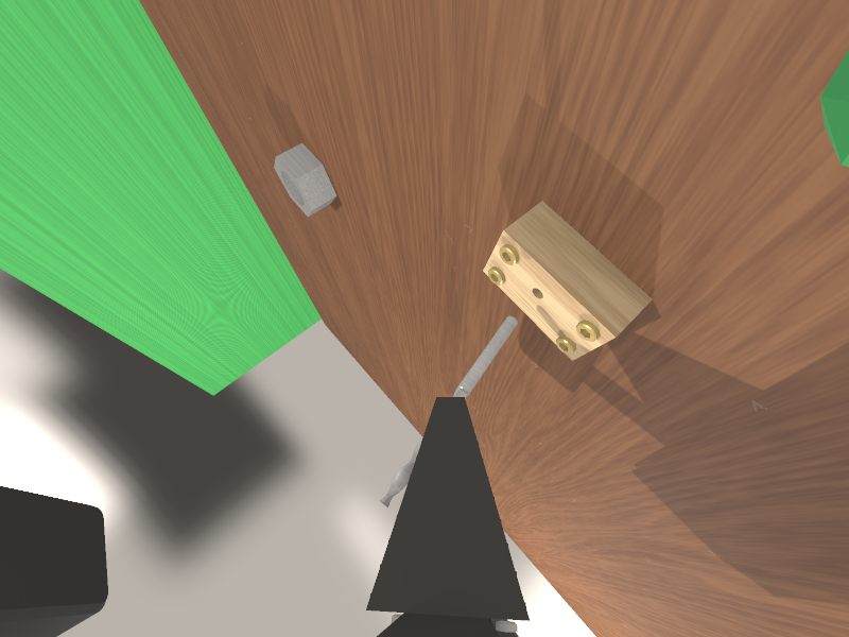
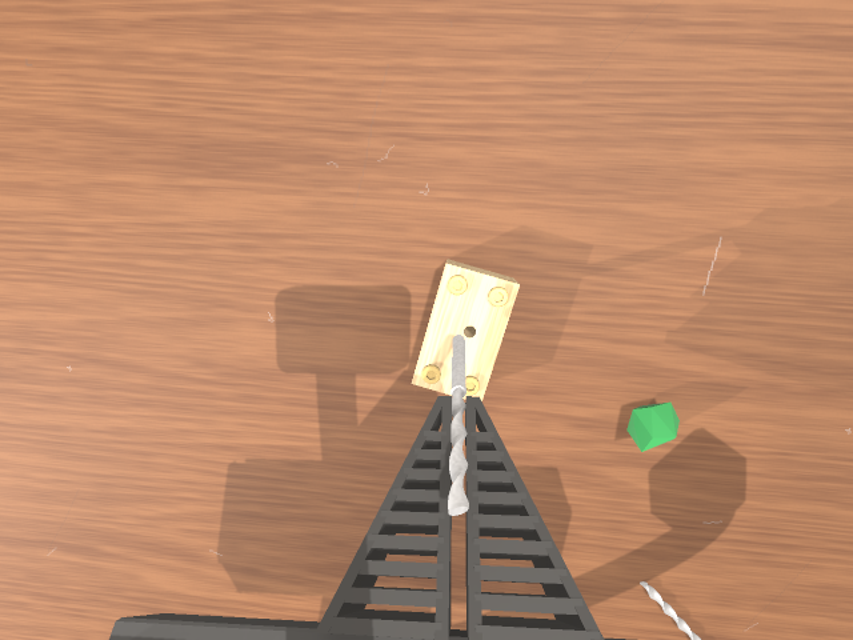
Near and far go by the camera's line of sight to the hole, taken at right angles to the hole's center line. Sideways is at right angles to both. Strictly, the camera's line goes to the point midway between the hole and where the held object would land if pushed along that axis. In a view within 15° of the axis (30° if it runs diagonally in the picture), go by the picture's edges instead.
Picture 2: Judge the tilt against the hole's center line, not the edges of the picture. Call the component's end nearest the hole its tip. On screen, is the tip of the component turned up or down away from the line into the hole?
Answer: up
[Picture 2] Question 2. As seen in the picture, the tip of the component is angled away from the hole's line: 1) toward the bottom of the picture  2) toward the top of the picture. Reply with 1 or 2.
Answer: 2
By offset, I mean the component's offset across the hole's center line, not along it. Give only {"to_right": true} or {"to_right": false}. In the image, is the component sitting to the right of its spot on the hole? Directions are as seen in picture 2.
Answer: {"to_right": false}
